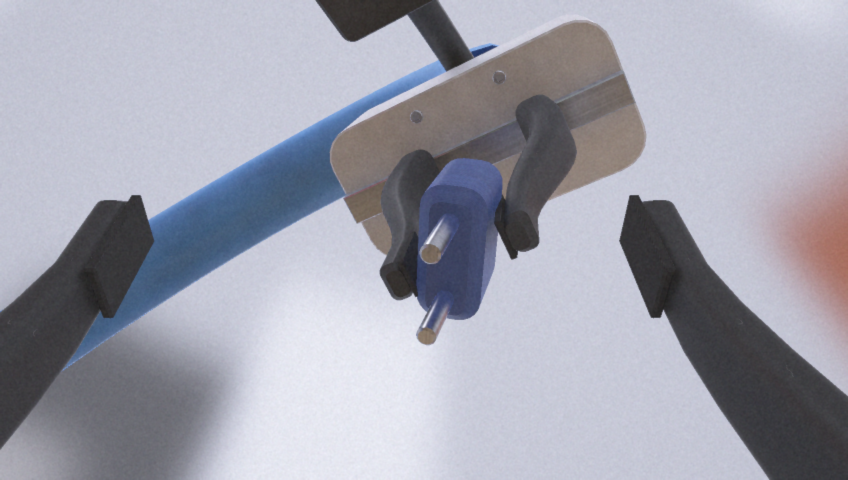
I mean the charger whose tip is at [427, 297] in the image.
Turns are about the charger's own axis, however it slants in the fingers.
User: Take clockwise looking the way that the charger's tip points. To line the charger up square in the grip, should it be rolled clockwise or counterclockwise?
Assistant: clockwise
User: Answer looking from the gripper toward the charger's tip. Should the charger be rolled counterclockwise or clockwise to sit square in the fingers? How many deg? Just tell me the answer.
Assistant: 29 degrees clockwise
